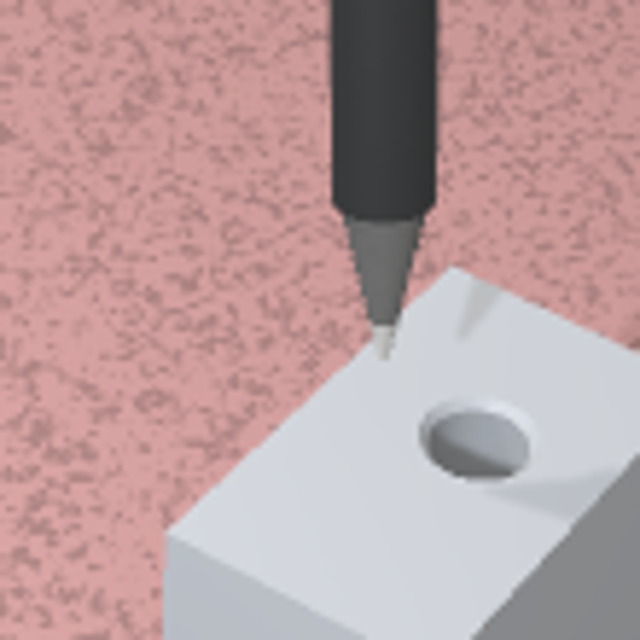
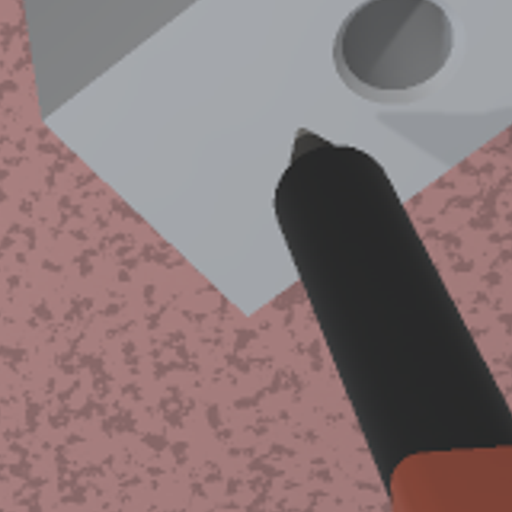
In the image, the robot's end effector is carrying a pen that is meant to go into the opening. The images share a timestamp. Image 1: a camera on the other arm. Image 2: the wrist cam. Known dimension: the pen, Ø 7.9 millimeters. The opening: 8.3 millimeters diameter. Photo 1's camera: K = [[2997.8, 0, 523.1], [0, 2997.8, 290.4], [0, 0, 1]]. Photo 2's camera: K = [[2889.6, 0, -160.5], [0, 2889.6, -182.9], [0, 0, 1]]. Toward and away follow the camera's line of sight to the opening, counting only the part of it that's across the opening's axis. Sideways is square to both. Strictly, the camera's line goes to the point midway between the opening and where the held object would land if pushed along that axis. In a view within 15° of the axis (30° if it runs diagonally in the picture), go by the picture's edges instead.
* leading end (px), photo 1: (383, 357)
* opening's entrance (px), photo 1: (479, 438)
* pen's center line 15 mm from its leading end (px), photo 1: (384, 179)
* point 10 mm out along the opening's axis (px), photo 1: (491, 342)
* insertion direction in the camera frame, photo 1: [-0.10, 0.77, 0.63]
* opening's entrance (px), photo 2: (399, 47)
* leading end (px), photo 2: (302, 133)
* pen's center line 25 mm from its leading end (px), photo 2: (364, 268)
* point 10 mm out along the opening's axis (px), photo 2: (426, 119)
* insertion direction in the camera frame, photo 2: [-0.02, -0.44, 0.90]
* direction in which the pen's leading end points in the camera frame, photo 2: [0.00, -0.23, 0.97]
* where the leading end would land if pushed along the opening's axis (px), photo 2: (279, 58)
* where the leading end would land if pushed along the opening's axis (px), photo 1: (373, 457)
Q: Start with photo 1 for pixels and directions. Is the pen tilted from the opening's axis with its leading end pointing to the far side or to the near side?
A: near side
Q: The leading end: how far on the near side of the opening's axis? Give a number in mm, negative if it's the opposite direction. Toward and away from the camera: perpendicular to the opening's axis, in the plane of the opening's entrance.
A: 3.6
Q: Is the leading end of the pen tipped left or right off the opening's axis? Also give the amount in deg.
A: 5 deg right
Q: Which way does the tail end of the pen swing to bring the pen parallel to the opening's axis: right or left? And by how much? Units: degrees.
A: 5 deg right
